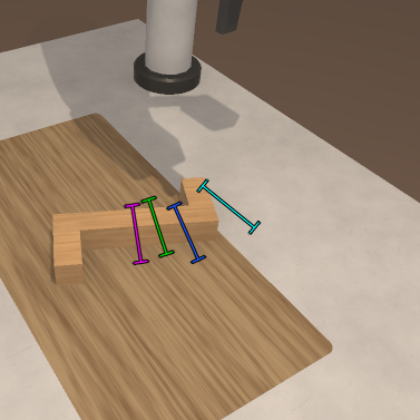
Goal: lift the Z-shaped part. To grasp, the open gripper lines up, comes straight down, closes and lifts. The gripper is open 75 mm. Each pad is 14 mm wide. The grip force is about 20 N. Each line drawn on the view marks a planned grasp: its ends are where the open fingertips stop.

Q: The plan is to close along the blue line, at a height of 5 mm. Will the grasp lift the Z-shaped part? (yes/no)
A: yes
